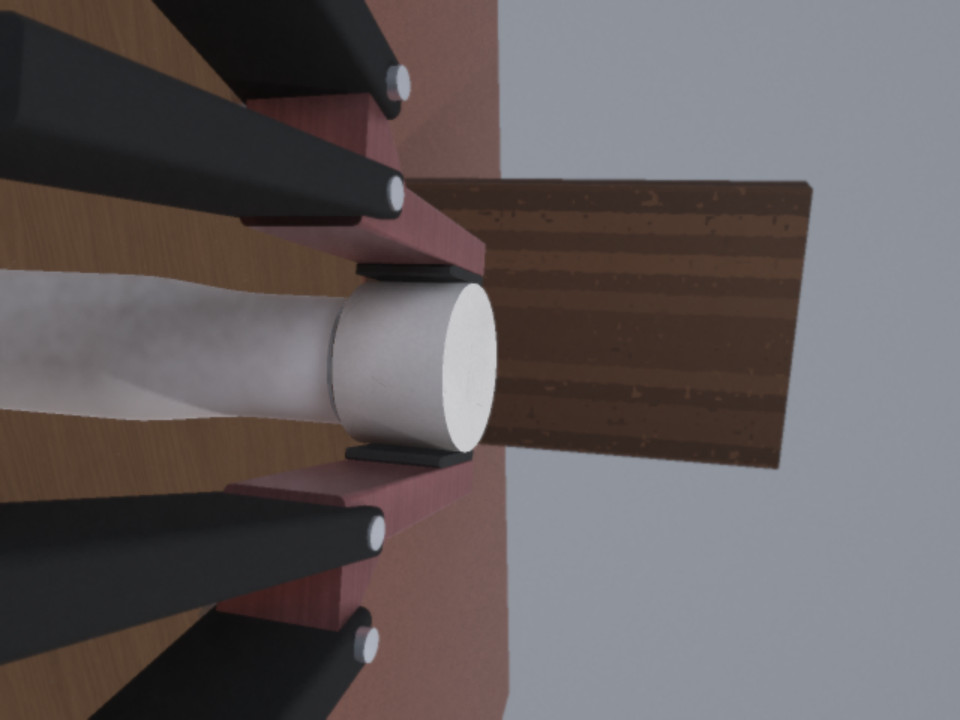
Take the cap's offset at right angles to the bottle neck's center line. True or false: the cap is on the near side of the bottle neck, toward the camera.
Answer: True
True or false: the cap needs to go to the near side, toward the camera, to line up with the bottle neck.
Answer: False
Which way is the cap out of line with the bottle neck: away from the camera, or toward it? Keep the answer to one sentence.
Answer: It is out of line toward the camera.
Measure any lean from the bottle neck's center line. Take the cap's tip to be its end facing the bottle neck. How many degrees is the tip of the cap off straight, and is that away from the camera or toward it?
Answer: 5.1°, away from the camera
